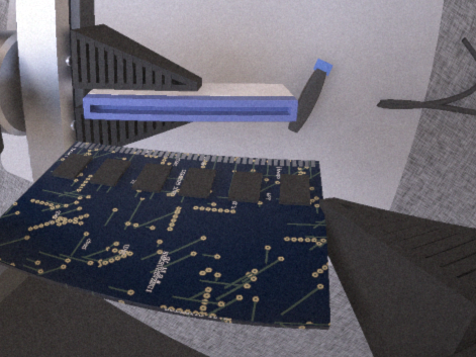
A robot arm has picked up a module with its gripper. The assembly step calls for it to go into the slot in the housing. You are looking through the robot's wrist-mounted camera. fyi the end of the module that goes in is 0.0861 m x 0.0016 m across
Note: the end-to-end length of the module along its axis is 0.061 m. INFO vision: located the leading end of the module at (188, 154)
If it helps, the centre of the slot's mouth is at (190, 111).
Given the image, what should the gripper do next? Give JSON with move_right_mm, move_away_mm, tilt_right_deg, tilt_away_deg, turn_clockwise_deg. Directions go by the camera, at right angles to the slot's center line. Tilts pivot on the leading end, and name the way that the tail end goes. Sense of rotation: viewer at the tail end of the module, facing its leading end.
{"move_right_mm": -0.3, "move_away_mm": -3.4, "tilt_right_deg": 12, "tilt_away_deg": -8, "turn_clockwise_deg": 2}
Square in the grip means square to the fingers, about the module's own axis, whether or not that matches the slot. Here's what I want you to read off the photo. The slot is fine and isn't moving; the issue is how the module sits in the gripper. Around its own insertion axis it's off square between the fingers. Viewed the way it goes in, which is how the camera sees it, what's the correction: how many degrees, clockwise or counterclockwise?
2 degrees clockwise
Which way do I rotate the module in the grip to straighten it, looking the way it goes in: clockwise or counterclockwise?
clockwise
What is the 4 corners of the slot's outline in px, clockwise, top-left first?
(89, 104), (291, 107), (290, 115), (90, 112)
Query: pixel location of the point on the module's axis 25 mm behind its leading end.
(167, 200)
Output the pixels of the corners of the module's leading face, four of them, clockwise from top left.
(81, 141), (312, 160), (312, 164), (81, 145)
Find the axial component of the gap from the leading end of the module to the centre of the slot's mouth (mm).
37
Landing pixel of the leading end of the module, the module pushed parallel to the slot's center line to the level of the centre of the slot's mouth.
(190, 118)
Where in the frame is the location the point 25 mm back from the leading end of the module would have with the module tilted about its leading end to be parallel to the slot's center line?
(186, 192)
